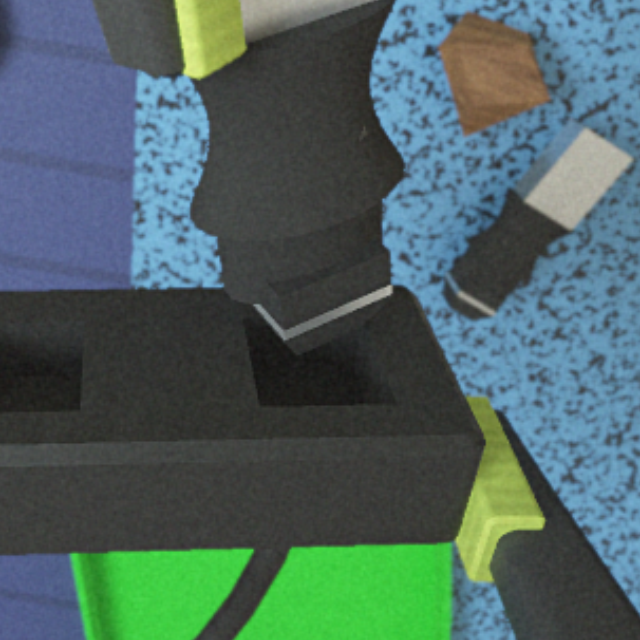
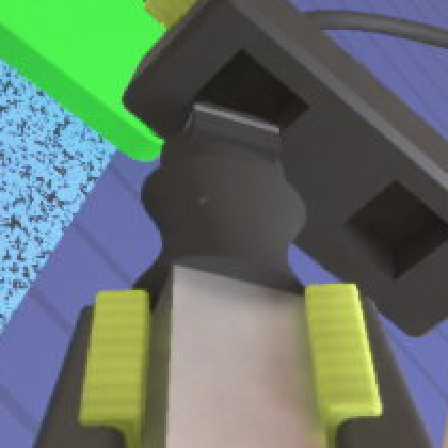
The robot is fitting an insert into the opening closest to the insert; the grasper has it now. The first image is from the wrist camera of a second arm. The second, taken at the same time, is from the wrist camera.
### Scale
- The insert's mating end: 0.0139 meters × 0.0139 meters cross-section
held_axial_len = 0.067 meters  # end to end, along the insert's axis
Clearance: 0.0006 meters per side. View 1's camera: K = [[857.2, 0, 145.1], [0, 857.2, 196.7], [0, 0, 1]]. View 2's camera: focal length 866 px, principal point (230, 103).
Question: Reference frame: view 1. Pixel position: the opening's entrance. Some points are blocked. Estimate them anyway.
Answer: (314, 358)
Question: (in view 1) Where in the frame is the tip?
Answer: (309, 320)
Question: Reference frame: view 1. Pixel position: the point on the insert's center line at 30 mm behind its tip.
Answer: (289, 102)
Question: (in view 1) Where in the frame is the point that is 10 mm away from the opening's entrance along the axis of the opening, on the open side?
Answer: (324, 290)
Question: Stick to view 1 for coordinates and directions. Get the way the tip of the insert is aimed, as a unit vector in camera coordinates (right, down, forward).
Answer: [0.17, 0.83, 0.53]
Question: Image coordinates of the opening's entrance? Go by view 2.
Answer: (245, 107)
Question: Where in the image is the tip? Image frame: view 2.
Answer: (221, 129)
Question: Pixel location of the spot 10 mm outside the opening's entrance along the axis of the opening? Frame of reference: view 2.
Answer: (239, 136)
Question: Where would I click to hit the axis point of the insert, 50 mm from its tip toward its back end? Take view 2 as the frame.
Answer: (229, 370)
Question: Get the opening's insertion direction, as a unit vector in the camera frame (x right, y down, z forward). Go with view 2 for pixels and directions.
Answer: [0.12, -0.45, 0.89]
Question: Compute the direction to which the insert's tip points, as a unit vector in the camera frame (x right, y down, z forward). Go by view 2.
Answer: [-0.02, -0.54, 0.84]
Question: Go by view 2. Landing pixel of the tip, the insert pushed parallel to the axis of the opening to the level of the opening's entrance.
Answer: (222, 126)
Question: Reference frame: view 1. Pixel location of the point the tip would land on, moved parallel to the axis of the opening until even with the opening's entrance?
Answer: (308, 327)
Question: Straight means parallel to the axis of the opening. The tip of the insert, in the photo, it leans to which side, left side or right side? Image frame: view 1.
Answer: right
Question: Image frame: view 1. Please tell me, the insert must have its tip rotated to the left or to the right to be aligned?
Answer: To the left.
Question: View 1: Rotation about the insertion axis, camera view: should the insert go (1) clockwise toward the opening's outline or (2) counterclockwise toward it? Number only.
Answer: 1
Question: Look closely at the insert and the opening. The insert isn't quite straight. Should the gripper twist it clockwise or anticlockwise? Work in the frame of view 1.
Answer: clockwise
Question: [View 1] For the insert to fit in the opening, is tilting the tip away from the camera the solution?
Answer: No
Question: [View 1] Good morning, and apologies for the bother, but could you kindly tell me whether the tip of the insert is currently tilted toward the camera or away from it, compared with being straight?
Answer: Away
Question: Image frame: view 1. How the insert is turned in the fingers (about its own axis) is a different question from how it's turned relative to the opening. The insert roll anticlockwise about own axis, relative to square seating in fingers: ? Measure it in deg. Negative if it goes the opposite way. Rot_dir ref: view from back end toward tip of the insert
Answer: -21
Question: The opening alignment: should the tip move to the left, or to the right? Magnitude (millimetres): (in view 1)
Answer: right, 1.2 mm
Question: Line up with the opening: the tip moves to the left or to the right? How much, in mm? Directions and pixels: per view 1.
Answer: right, 1.2 mm
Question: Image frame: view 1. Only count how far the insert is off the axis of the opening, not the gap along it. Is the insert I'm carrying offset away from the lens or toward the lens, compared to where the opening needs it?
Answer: It's offset away from the lens.
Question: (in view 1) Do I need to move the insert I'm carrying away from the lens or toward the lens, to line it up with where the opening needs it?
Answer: I need to move it toward the lens.
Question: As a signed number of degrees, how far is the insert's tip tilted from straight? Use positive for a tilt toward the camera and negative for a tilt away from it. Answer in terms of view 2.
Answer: +4°
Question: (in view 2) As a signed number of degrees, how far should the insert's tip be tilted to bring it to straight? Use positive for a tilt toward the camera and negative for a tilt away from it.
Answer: -4°
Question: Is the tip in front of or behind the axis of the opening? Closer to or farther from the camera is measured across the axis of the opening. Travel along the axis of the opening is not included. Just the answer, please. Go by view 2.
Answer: behind
